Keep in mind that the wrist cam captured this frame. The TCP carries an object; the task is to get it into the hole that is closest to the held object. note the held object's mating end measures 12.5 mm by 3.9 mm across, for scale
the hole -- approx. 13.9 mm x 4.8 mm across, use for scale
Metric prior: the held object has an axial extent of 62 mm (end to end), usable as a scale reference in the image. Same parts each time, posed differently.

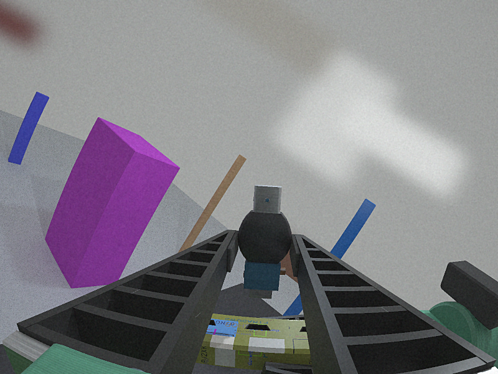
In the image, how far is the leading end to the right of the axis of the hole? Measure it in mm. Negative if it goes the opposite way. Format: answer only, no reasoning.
0.0

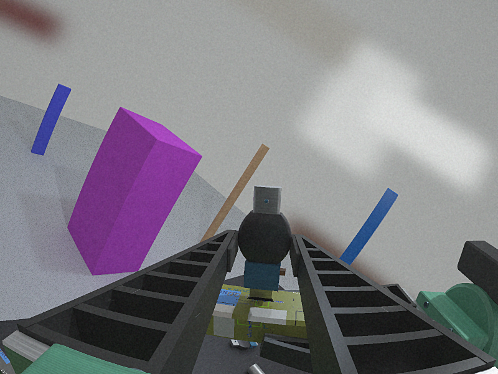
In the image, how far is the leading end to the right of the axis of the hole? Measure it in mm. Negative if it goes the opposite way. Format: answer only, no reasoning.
0.0

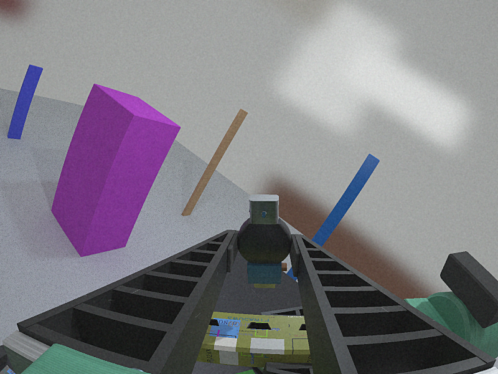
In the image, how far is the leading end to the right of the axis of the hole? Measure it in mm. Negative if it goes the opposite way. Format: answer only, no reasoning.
2.2

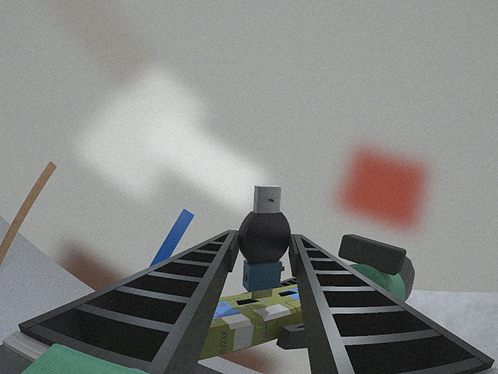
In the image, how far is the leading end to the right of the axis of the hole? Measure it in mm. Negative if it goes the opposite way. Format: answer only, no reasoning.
7.3
